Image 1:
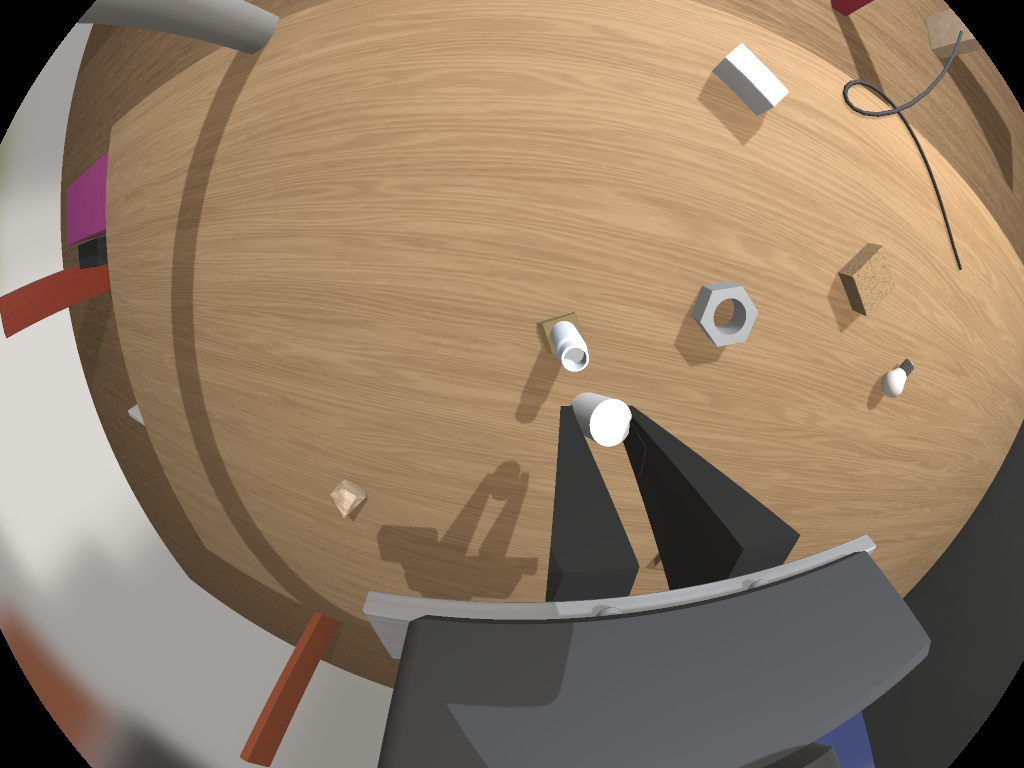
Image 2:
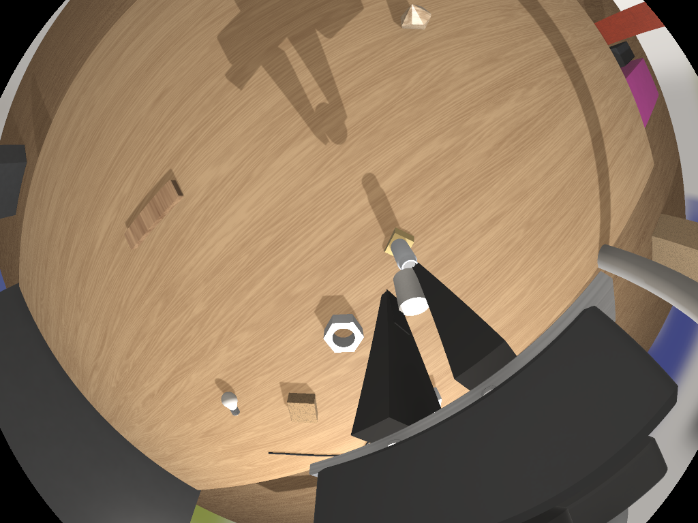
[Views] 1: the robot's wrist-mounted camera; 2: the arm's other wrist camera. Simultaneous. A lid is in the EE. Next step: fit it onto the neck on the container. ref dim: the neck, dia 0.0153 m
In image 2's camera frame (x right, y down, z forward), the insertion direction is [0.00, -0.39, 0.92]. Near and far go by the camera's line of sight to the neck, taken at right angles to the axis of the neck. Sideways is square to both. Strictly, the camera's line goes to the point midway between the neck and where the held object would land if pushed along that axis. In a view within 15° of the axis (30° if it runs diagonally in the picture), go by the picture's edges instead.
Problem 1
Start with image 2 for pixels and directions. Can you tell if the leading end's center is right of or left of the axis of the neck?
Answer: Left
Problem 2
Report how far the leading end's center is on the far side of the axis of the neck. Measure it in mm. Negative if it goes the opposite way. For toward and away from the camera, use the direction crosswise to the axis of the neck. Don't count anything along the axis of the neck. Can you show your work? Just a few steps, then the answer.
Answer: Image 2: leading end at (407, 277), neck at (410, 268)
Image 1: leading end at (586, 413), neck at (575, 358)
Let g be the gap along the axis, d the offset away from image 2's camera, and s the offset to the right in image 2
s ≈ -5.2 mm
In image 2 it looks 4.6 mm out along the axis: 0.46 g + 0.89 d + 0.02 s = 4.6
In image 1 it looks 24.8 mm out along the axis: 0.35 g - 0.67 d - 0.65 s = 24.8
Solving: g = 35.8 mm, d = -13.2 mm
=> -13.2
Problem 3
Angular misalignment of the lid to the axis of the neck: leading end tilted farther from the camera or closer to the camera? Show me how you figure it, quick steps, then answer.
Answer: Leading end at (407, 277)
20 mm back along its center line: (413, 301)
If it were straight, that would be at (413, 292)
The difference has a component of 9.3 px farther from the camera
At about 1.36 px/mm, that's 9.3 / 1.36 = 6.8 mm
Its rear end leans asin(6.8 / 20) = 20° that way, so its leading end points closer to the camera
=> Closer
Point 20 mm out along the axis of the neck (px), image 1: (581, 371)
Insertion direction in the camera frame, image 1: [0.00, -0.39, 0.92]
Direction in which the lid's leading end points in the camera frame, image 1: [-0.24, -0.09, 0.97]
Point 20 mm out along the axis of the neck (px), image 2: (415, 278)
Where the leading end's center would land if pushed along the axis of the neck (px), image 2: (398, 257)
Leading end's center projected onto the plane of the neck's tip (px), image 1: (575, 383)
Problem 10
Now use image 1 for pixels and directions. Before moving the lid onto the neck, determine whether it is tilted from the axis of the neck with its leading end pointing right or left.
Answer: Left
